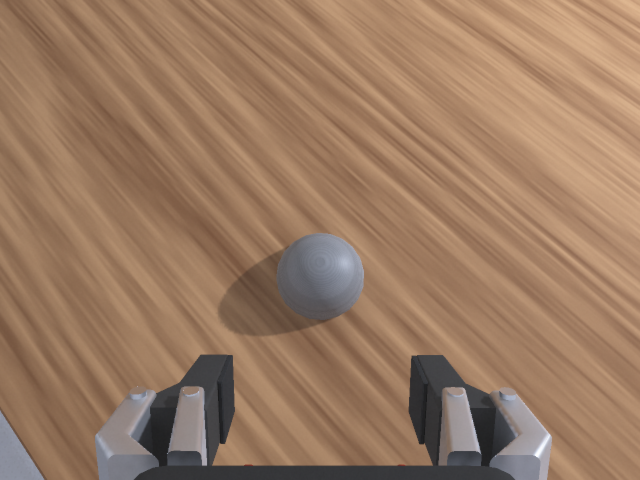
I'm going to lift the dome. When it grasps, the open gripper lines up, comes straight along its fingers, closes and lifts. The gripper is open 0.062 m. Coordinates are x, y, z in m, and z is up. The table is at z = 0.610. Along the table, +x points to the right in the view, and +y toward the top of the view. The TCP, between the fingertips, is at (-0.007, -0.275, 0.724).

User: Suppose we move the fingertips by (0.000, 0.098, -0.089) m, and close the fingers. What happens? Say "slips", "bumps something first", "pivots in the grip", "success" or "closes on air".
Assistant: slips

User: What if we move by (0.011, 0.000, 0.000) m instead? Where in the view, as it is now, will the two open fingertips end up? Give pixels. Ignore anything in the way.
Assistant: (265, 383) and (441, 383)

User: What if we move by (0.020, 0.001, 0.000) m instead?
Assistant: (289, 379) and (464, 380)

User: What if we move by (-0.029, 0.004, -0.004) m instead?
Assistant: (155, 374) and (326, 374)

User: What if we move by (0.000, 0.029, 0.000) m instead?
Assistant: (239, 303) and (404, 303)
